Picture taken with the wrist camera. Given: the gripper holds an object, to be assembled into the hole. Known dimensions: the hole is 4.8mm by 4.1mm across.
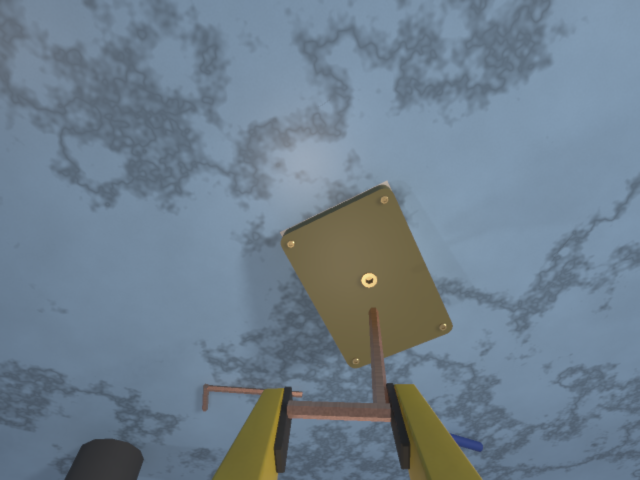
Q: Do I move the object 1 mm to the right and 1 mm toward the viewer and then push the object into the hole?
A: Not yet. That move goes the wrong way. Swing the object's tail end 8° away from the viewer, pivoting on its tip. Roll it 24° anticlockwise, as seen from its tail end. Shift the object 1 mm to the right and 1 mm away from the viewer. Then push it straight in.
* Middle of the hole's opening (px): (369, 280)
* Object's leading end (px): (373, 311)
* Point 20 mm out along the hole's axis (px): (372, 297)
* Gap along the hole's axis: 35 mm
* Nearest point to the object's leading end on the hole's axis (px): (375, 312)
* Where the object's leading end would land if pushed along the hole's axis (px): (367, 279)
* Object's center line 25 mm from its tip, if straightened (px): (379, 344)
